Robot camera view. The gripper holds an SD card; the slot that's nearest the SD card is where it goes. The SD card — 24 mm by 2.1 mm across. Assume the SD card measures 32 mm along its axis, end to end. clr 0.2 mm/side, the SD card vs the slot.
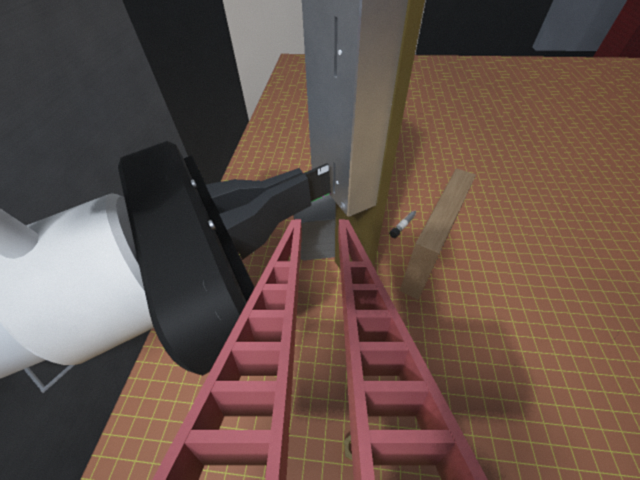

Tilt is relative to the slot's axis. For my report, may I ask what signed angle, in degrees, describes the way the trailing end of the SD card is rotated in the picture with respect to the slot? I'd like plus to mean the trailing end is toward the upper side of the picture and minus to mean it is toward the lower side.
-3°
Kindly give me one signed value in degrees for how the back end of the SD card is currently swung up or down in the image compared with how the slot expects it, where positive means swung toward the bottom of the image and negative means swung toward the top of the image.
+3°
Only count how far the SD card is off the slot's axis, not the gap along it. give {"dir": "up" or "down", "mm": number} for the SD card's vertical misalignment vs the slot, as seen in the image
{"dir": "up", "mm": 1}
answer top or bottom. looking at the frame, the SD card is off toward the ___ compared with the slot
top
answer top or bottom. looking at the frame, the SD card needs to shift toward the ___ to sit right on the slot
bottom
